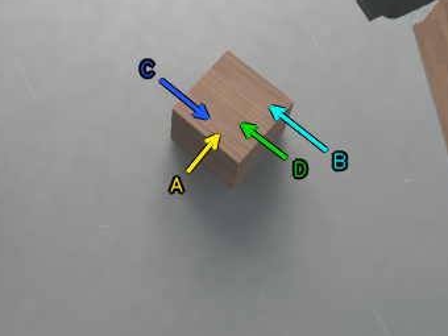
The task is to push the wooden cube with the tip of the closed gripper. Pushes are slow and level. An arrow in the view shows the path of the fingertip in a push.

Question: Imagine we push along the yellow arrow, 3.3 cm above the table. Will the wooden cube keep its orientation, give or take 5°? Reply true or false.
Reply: true
